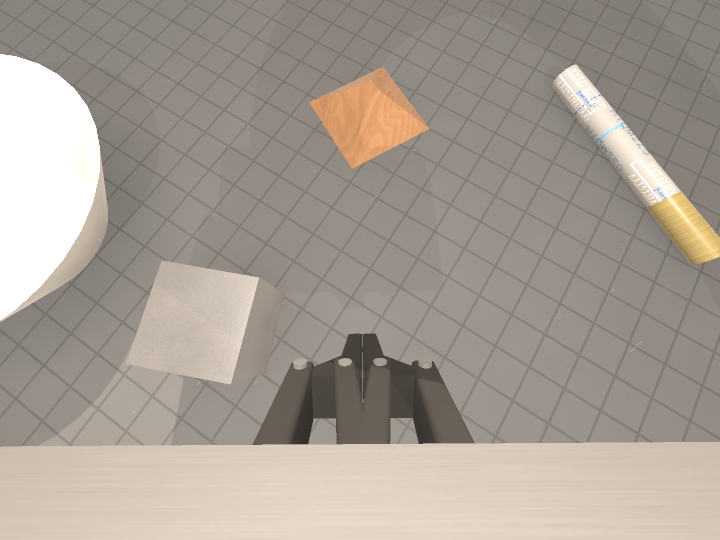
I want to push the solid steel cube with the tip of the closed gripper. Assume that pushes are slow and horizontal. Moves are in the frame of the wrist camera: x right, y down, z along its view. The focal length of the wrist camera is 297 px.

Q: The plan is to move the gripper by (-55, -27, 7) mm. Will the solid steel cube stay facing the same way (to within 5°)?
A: No
